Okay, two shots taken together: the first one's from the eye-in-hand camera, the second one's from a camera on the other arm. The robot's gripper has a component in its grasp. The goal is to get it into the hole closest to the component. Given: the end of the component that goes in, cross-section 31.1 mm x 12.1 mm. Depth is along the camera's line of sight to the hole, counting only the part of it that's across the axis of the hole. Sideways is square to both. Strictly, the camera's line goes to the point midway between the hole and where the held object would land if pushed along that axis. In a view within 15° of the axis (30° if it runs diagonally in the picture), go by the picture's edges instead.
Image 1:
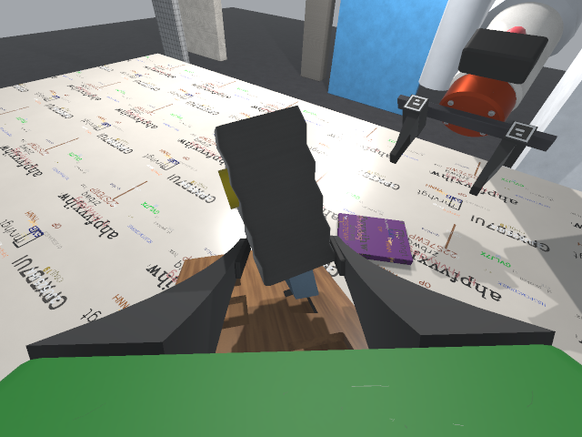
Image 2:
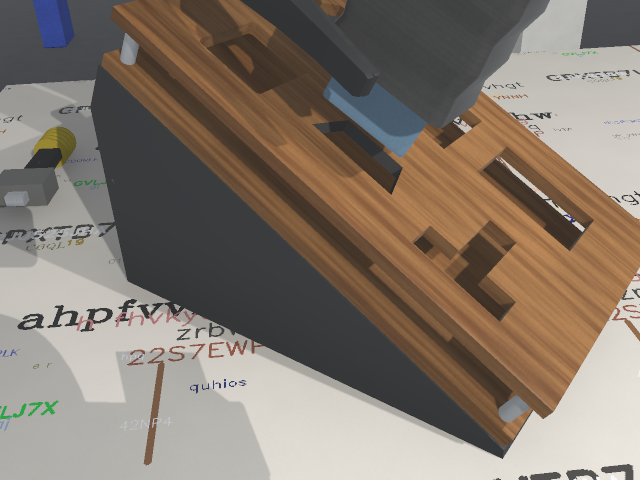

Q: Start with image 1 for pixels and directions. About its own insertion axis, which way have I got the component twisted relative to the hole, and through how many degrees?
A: Counterclockwise, through 4 degrees.

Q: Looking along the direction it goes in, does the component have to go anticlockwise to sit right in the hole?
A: No

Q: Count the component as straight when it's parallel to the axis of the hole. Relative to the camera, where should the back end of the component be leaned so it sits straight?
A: Away from the camera

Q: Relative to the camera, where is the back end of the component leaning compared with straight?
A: Toward the camera

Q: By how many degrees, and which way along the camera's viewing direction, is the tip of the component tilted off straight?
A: 3° away from the camera

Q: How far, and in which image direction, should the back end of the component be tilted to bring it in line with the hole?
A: 11° to the right

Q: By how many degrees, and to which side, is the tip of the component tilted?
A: 11° to the right

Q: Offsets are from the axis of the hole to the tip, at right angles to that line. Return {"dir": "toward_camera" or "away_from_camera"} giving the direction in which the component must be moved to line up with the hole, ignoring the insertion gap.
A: {"dir": "away_from_camera"}

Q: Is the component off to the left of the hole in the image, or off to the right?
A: It's off to the right.

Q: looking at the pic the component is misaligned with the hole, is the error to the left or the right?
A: to the right
